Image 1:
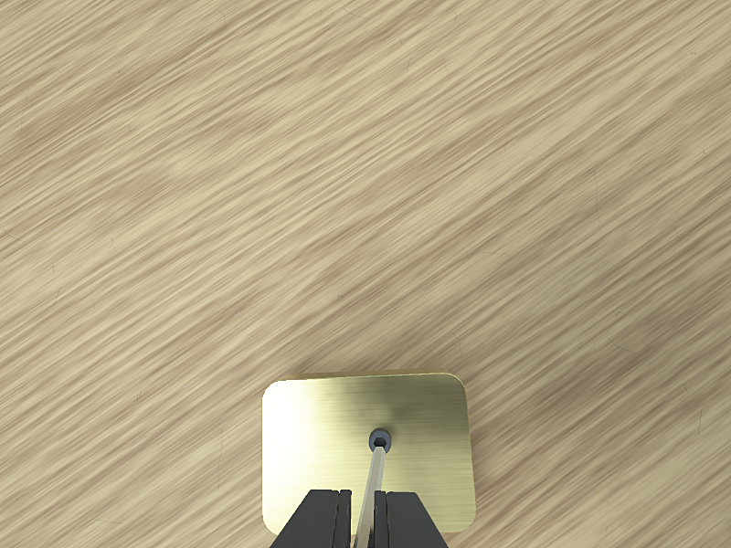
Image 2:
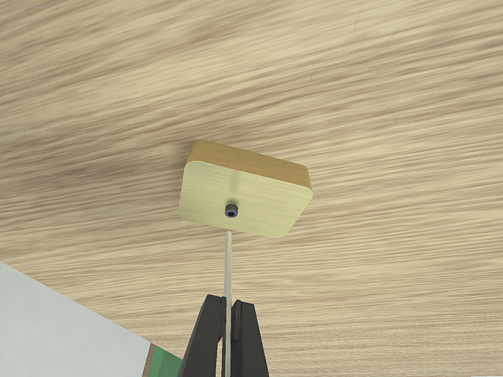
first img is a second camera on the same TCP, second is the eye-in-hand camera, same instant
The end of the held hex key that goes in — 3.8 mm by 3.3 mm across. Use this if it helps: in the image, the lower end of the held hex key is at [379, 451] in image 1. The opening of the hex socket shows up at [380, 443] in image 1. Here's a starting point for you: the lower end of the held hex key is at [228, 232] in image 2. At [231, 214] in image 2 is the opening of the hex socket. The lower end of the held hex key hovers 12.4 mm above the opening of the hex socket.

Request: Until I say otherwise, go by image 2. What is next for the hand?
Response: Tilt the held hex key's rear end 4 deg left and 4 deg away from the camera, pivoting on its leading end. Roll it 4 deg counterclockwise, as seen from its rear end. Move the held hex key 1.1 mm toward the camera. Then guide it straight in.
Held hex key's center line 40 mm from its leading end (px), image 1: [365, 537]
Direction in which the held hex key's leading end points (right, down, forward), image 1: [0.11, 0.08, 0.99]
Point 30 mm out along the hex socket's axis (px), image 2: [226, 260]
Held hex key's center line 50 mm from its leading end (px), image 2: [227, 330]
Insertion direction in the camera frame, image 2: [0.02, -0.70, 0.71]
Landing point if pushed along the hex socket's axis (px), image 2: [230, 215]
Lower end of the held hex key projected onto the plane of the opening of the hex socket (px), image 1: [380, 439]
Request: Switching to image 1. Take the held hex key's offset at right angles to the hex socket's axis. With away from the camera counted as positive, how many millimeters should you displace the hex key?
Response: 1.1 mm
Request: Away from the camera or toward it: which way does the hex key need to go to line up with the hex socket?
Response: away
